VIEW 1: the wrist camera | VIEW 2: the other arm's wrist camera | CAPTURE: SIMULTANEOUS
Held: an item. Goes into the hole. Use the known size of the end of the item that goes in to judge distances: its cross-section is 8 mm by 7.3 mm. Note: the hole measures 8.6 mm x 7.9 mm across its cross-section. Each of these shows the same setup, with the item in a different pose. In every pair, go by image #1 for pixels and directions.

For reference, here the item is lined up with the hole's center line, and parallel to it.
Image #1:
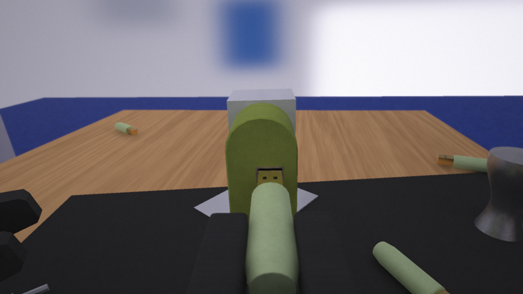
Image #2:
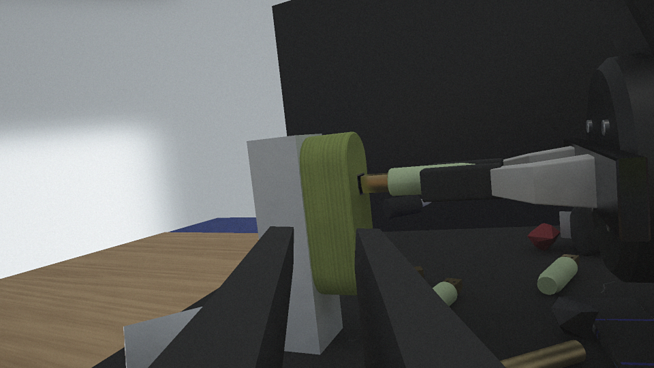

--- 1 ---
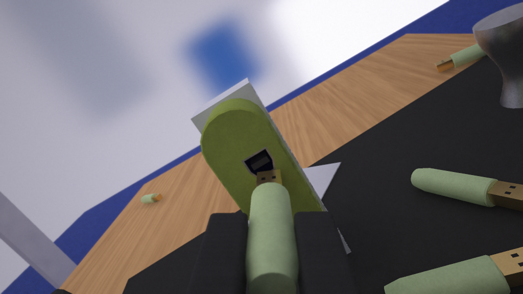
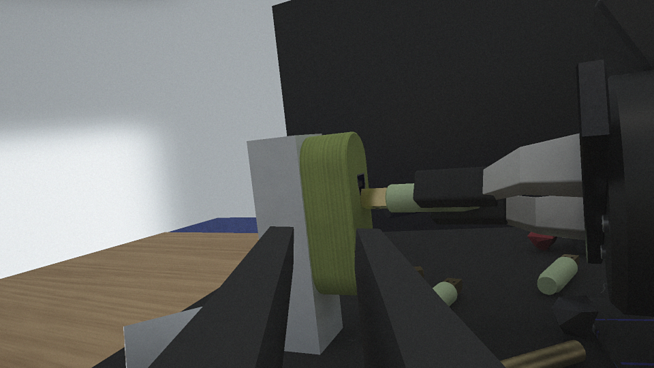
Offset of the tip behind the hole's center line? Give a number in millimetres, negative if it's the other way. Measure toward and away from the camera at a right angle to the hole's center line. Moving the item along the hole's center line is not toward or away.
6.3
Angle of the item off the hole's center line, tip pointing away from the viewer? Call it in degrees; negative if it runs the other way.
-2
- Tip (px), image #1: [270, 179]
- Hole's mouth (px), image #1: [260, 164]
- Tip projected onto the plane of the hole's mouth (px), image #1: [269, 179]

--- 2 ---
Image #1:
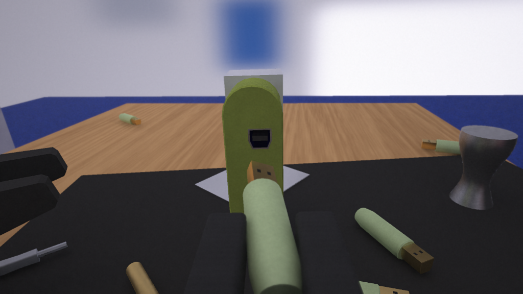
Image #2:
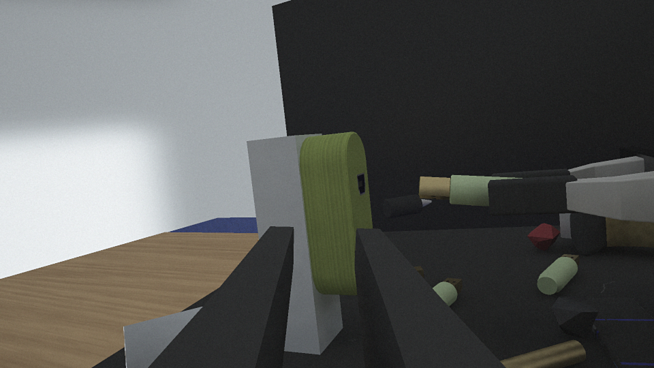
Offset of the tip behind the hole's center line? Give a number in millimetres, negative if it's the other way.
3.0
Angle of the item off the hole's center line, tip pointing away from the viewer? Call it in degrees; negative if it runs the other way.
-7
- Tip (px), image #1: [258, 171]
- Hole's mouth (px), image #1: [259, 138]
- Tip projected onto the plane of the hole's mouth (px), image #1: [259, 145]

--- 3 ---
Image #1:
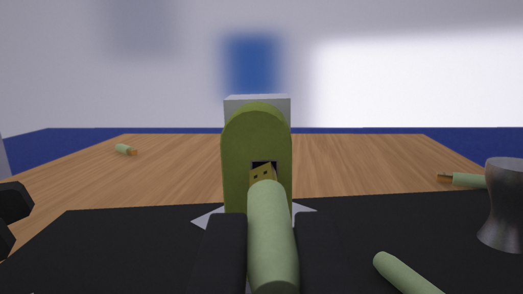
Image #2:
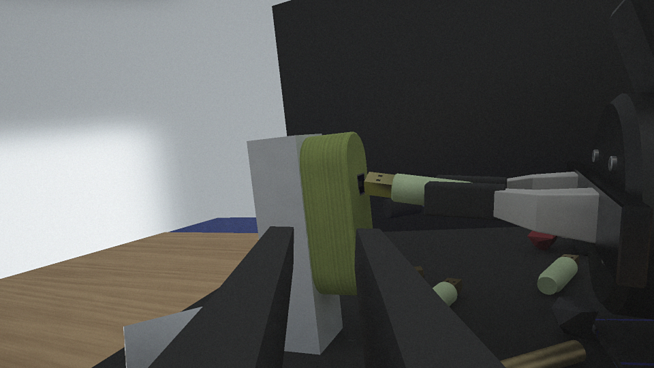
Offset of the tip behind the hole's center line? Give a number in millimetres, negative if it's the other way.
0.0
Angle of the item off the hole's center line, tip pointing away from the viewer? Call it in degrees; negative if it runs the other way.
-11
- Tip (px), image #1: [264, 174]
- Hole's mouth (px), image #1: [264, 171]
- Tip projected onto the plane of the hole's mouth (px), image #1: [264, 171]

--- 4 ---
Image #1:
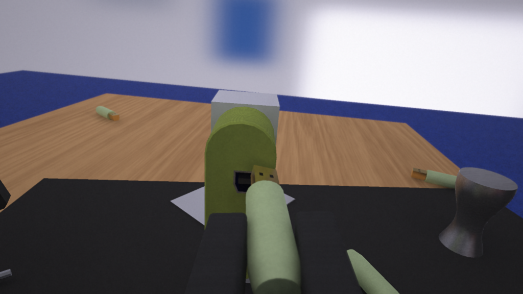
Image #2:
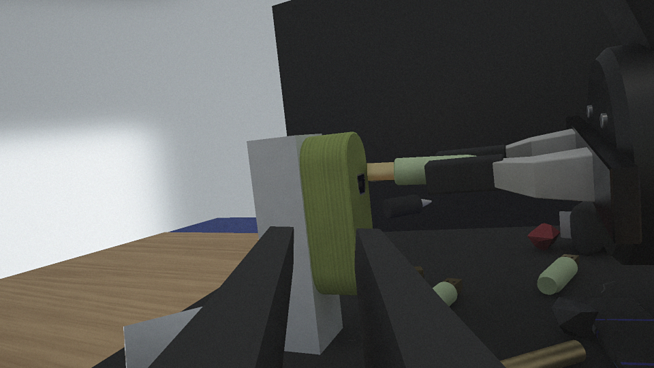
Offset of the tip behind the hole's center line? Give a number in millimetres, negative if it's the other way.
-4.1
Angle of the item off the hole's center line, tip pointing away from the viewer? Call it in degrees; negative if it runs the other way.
-2
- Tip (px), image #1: [262, 175]
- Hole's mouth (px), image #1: [247, 182]
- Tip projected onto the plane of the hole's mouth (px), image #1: [262, 173]
